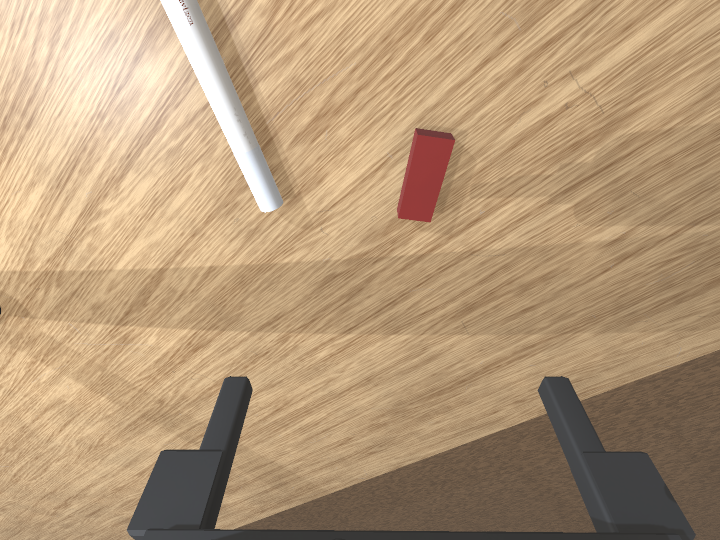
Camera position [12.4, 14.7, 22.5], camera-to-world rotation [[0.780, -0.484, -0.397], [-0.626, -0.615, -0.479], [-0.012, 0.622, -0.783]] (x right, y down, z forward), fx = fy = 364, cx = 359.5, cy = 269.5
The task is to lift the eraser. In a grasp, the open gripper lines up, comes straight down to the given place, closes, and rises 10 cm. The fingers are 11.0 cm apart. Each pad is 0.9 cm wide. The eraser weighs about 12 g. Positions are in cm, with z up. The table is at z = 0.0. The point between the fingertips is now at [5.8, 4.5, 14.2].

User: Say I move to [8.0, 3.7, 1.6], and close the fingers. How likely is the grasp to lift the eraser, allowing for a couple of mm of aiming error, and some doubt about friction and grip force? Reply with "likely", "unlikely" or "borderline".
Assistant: unlikely

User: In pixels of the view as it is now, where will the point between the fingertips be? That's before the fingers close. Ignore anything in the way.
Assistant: [417, 205]

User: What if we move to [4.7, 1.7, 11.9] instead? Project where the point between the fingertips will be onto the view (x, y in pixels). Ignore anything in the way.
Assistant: [407, 376]

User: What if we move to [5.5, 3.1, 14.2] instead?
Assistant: [408, 399]
